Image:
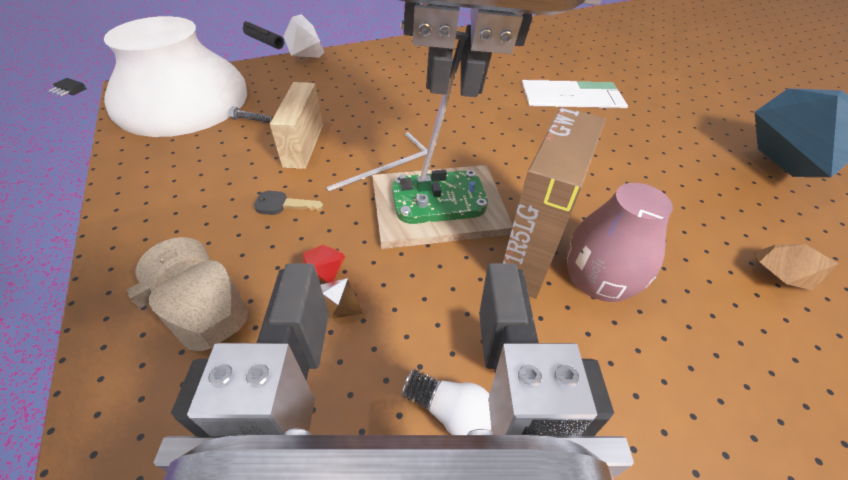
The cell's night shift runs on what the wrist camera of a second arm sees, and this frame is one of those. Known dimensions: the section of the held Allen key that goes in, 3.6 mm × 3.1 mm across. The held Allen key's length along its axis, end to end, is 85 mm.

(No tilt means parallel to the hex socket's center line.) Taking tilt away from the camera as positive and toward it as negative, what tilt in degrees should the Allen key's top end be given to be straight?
-2°
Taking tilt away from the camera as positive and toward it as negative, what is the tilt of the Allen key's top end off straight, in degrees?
+2°
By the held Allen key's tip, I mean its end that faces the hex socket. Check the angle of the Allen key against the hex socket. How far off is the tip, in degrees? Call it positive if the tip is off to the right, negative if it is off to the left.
-12°
